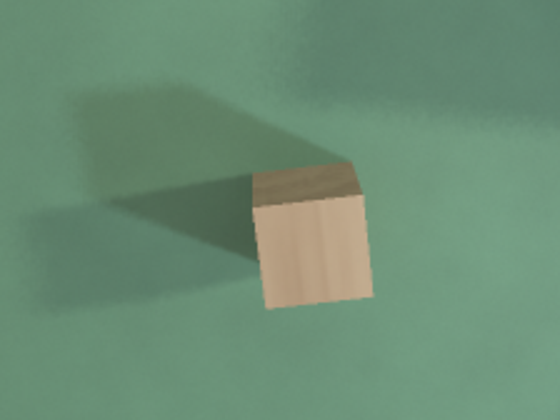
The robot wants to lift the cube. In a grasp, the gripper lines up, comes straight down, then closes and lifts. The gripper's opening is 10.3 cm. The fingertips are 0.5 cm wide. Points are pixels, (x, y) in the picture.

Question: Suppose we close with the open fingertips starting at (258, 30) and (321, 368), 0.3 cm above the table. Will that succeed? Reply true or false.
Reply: true
